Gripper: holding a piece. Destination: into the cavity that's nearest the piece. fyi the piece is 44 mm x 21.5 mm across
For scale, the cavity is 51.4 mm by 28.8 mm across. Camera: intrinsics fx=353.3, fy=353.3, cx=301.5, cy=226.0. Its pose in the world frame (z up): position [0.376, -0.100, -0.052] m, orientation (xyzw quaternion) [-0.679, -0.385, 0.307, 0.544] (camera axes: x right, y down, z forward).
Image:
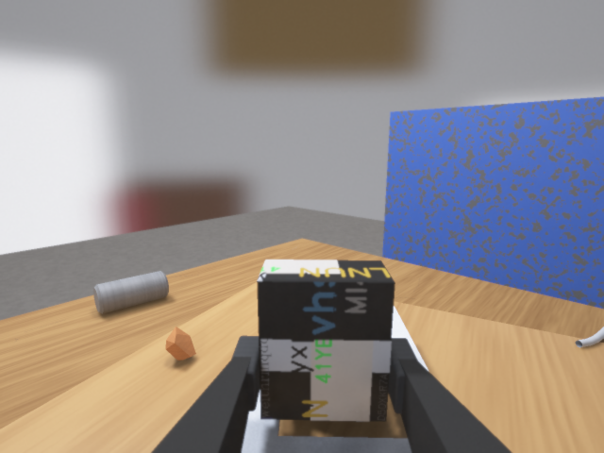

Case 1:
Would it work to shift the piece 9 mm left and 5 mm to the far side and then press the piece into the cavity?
No. That move goes the wrong way. Shift the piece 9 mm right and 5 mm to the far side. Then guide it straight in.
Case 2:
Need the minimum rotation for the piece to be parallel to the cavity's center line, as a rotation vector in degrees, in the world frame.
[0, 0, 0]
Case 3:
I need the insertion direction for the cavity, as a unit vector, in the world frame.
[0.00, 0.00, -1.00]
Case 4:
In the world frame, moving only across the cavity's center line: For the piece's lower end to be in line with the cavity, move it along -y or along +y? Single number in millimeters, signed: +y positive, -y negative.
10
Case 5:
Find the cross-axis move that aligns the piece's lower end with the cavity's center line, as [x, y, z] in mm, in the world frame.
[1.1, 10.5, 0.0]
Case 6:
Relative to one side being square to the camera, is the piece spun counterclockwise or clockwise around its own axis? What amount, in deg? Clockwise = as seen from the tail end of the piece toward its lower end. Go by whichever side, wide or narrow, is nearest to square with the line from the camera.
Counterclockwise, 3 deg
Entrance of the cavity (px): (345, 408)
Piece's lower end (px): (322, 400)
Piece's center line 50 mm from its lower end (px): (324, 276)
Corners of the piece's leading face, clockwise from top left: (268, 381), (374, 383), (384, 421), (262, 419)
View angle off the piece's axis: 51 deg
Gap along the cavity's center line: 7 mm
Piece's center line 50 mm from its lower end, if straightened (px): (324, 276)
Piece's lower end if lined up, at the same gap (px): (345, 392)
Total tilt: 0 deg
